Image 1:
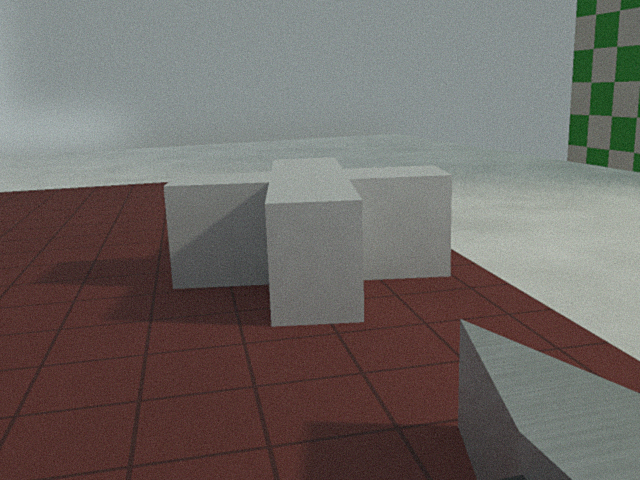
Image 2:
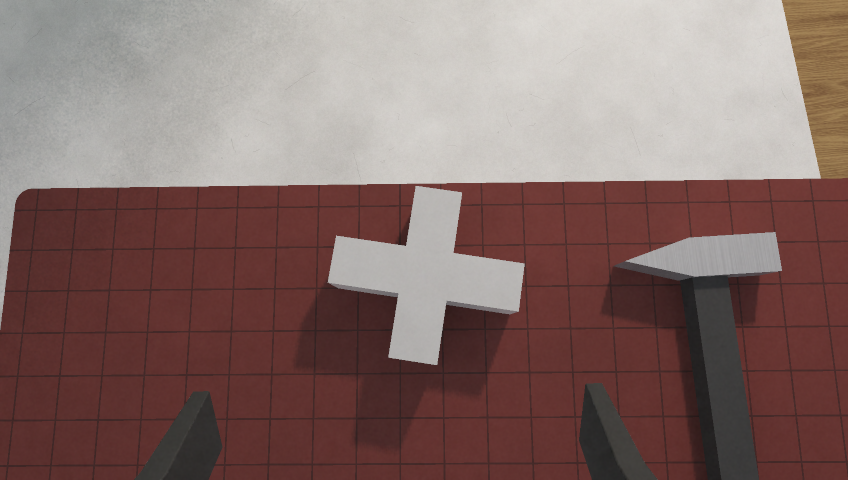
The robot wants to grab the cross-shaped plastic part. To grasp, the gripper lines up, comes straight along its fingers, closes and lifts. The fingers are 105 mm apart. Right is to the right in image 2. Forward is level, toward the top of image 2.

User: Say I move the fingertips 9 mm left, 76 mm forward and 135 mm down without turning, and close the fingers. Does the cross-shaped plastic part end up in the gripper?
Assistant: No.

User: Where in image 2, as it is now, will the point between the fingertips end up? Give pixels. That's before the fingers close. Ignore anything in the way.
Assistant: (398, 238)

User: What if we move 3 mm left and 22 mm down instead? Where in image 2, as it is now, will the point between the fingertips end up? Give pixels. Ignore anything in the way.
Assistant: (392, 407)

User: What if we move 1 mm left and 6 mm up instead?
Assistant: (395, 419)

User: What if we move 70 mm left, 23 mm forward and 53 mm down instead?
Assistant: (226, 335)

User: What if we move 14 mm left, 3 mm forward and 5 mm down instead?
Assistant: (352, 404)
